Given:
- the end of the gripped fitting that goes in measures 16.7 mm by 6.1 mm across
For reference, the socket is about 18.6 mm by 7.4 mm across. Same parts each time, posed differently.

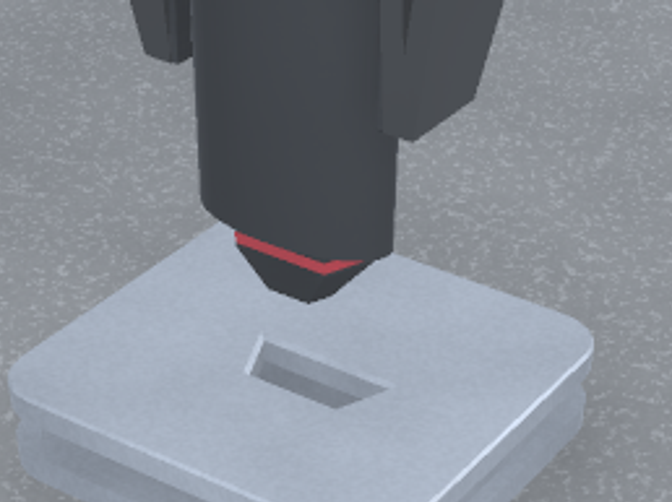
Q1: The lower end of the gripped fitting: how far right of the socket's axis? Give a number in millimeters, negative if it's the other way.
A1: -1.6
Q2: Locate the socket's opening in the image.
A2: (309, 374)

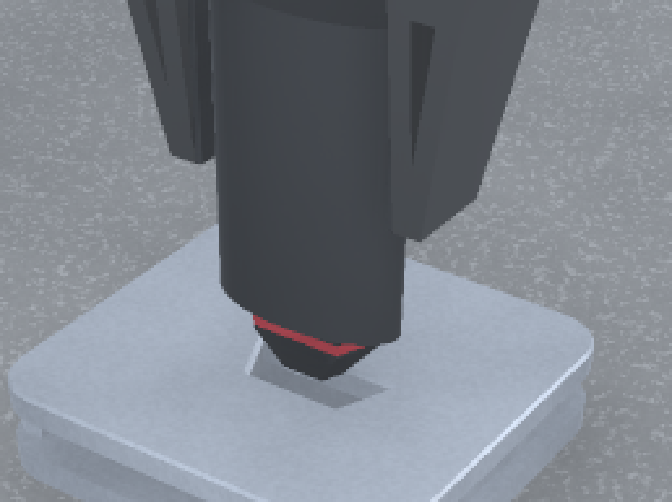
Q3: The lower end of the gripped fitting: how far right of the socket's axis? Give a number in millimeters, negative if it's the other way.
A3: 0.0
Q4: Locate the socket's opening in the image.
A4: (309, 374)

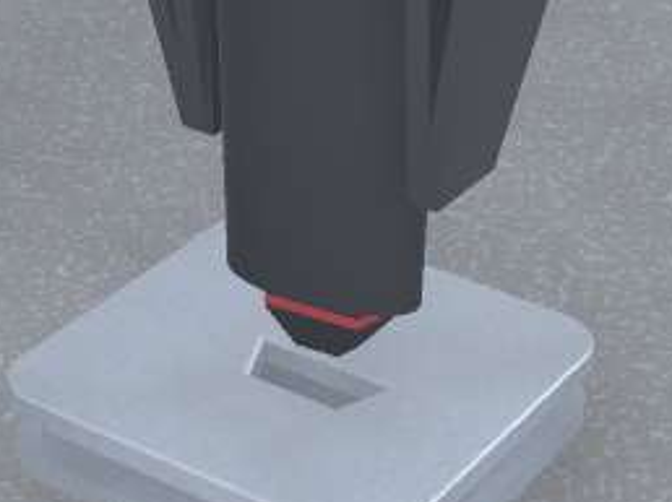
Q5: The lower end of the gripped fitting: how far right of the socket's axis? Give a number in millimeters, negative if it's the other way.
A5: 1.5
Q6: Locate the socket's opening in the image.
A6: (309, 374)

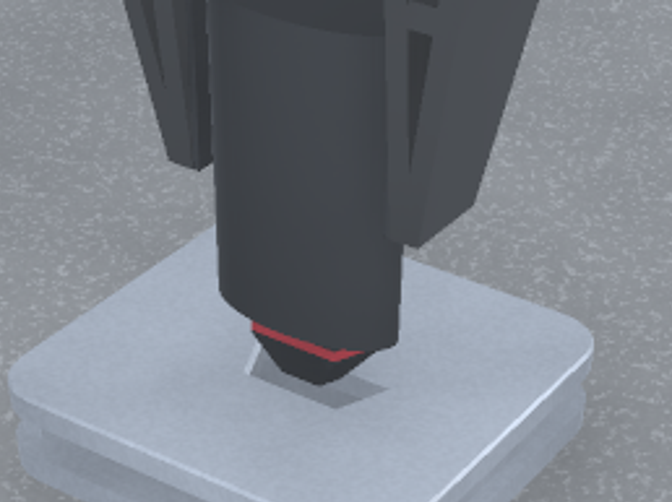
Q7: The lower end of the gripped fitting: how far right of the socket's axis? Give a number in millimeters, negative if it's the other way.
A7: -0.3
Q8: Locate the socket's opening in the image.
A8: (309, 374)

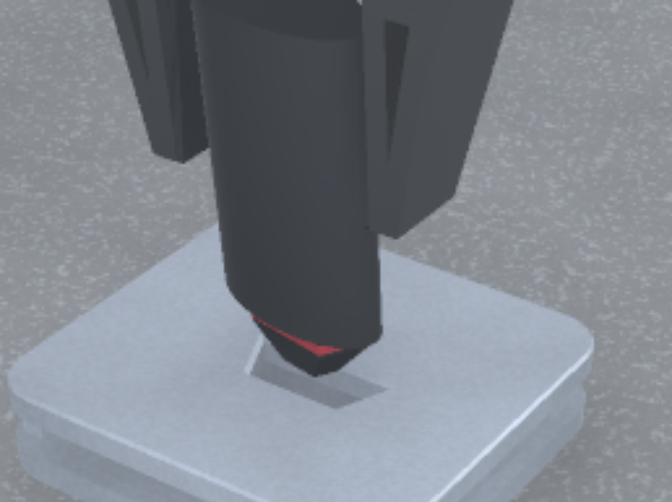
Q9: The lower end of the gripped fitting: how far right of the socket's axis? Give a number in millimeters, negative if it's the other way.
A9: -0.2
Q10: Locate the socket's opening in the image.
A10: (309, 374)

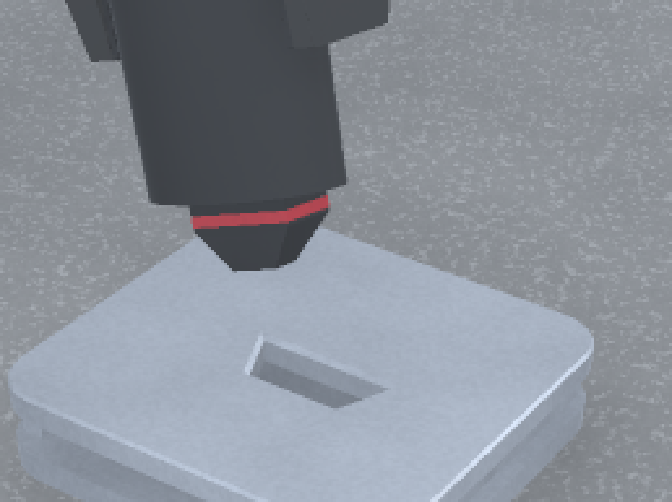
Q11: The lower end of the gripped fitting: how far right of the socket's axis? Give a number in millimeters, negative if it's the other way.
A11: -5.7
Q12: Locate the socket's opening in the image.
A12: (309, 374)

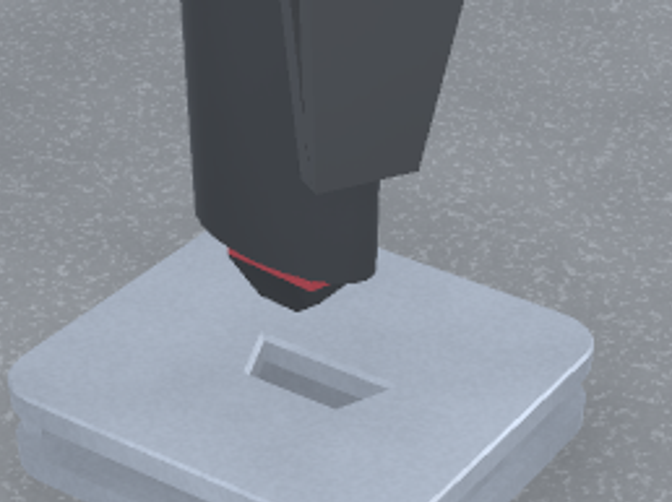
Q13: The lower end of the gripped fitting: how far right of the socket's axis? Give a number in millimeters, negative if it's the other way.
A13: -2.8
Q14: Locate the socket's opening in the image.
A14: (309, 374)

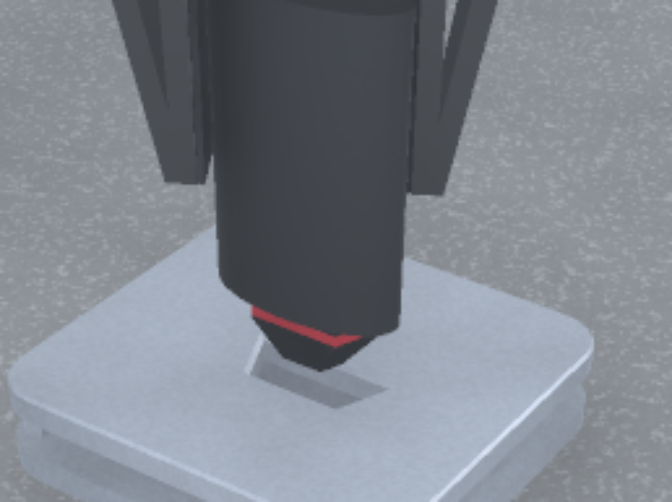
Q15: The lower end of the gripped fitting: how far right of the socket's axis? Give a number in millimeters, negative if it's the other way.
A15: -0.2
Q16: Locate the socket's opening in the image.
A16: (309, 374)
